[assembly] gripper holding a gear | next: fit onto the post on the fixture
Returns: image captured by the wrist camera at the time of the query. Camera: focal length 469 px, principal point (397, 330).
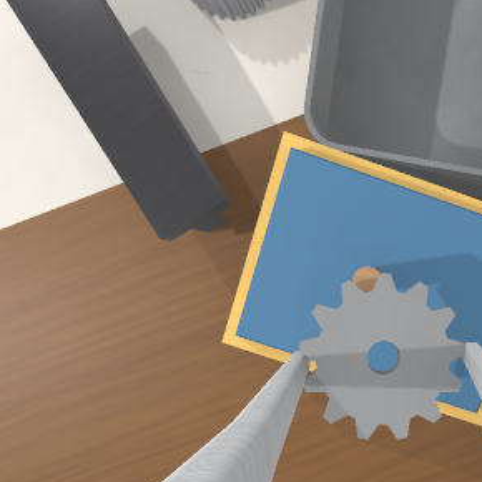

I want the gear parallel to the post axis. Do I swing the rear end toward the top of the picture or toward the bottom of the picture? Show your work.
Leading end at (382, 355)
10 mm back along its center line: (384, 358)
If it were straight, that would be at (381, 361)
The difference has a component of 3.0 px toward the top of the picture
At about 3.01 px/mm, that's 3.0 / 3.01 = 1.0 mm
Its rear end leans asin(1.0 / 10) = 6° that way, so its leading end points toward the bottom of the picture
So: Down

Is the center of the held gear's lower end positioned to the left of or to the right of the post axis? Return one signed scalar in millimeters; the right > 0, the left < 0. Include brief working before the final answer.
Leading end at (382, 355), post at (367, 281)
Gap along the axis ≈ 4.5 mm
Pushed straight on, it lands at (382, 353)
Its miss has a component of 14.5 px to the right
Scale that way ≈ 2.83 px/mm
Offset = 14.5 / 2.83 = 5.1 mm
So: 5.1

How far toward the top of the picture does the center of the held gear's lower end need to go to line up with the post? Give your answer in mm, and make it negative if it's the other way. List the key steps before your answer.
Leading end at (382, 355), post at (367, 281)
Gap along the axis ≈ 4.5 mm
Pushed straight on, it lands at (382, 353)
Its miss has a component of 71.3 px toward the bottom of the picture
Scale that way ≈ 2.81 px/mm
Offset = 71.3 / 2.81 = 25.4 mm
So: 25.4

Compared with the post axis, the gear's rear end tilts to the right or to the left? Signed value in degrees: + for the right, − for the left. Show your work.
Leading end at (382, 355)
10 mm back along its center line: (384, 358)
If it were straight, that would be at (381, 361)
The difference has a component of 2.4 px to the right
At about 3.06 px/mm, that's 2.4 / 3.06 = 0.8 mm
Its rear end leans asin(0.8 / 10) = 5° that way, so its leading end points to the left
So: 5
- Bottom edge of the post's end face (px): (367, 296)
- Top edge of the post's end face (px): (367, 266)
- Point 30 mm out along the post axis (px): (362, 284)
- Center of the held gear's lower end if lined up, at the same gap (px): (366, 282)
